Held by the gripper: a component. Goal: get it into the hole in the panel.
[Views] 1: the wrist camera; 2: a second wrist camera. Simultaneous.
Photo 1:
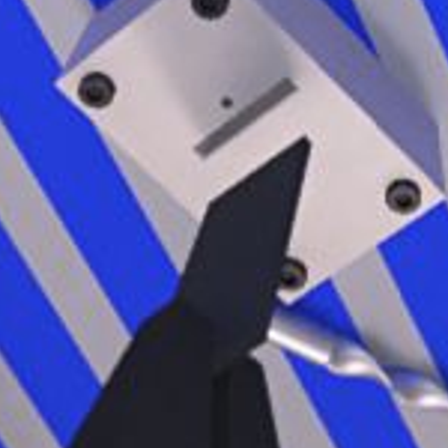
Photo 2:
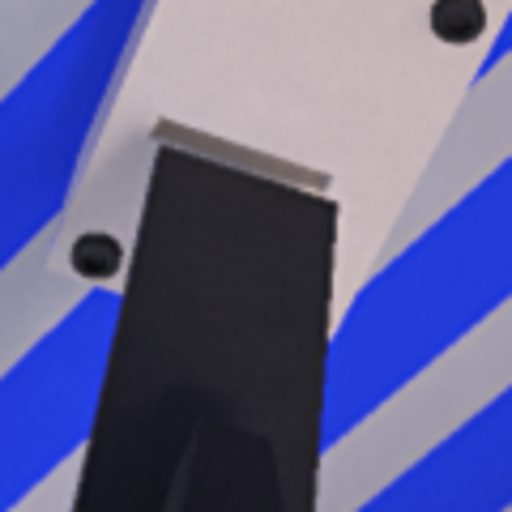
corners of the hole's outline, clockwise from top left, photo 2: (160, 119), (332, 178), (324, 195), (152, 136)
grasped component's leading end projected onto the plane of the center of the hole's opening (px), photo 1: (265, 138)
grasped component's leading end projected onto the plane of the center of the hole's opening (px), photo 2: (255, 125)
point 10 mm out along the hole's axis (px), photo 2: (234, 214)
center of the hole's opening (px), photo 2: (243, 157)
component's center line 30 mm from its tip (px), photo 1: (220, 300)
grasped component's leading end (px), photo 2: (247, 178)
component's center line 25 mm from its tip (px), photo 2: (218, 366)

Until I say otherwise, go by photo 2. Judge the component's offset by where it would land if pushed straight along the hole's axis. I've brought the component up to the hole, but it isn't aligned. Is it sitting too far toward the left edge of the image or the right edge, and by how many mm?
The right edge, 1 mm

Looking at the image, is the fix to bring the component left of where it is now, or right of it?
The fix is to bring it left.
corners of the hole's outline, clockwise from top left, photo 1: (192, 149), (287, 78), (297, 89), (203, 159)

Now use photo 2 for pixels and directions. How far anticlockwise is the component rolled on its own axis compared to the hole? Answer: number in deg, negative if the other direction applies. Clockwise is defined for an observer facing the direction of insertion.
0

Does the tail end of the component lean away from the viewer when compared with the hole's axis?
yes

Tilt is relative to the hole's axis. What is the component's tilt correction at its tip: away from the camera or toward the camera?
The tip needs 6° away from the camera.
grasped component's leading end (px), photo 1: (260, 172)
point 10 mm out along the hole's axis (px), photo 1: (237, 155)
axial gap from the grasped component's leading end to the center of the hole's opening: 9 mm

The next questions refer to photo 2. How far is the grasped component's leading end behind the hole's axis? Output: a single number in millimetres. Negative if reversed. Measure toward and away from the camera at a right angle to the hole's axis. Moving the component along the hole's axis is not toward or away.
-5

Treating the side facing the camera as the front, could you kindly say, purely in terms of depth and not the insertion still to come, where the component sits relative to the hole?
In front of it
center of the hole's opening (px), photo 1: (244, 119)
